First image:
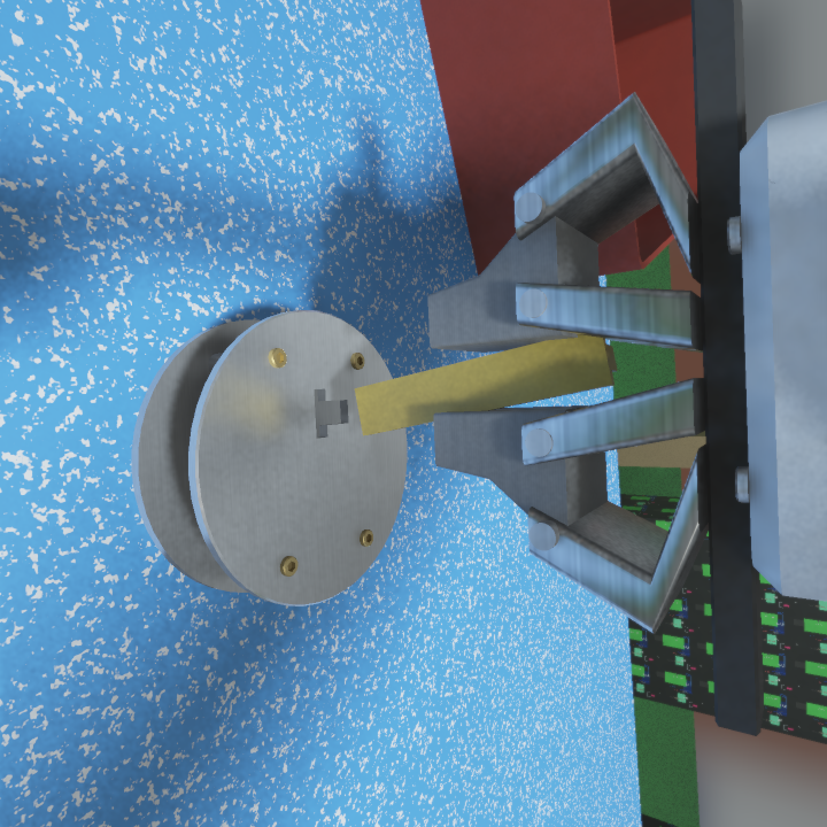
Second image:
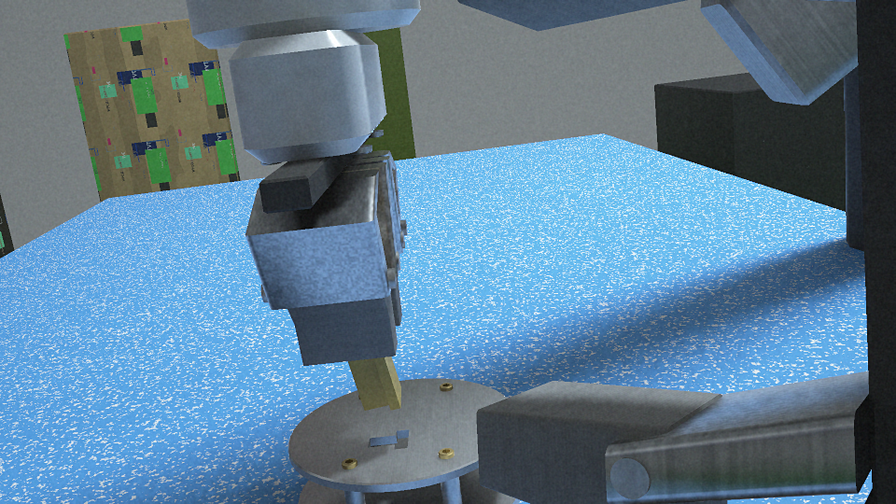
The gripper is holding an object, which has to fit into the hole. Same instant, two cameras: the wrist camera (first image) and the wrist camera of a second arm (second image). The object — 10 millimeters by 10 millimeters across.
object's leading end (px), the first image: (371, 411)
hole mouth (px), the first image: (332, 412)
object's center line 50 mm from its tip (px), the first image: (608, 357)
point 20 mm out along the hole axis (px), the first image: (403, 410)
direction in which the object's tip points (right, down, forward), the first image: [-0.87, 0.19, 0.46]
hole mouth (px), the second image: (388, 440)
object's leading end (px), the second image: (383, 401)
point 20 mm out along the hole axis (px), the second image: (378, 372)
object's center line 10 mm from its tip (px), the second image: (372, 370)
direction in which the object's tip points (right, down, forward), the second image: [0.24, 0.89, 0.39]
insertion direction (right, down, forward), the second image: [0.12, 0.96, 0.24]
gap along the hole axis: 11.4 mm
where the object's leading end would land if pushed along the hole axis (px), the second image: (388, 440)
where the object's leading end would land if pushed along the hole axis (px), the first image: (332, 412)
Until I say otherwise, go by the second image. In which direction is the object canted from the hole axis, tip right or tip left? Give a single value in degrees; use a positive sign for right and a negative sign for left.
9
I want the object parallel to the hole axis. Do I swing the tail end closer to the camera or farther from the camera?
farther
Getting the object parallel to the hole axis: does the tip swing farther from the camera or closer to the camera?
closer
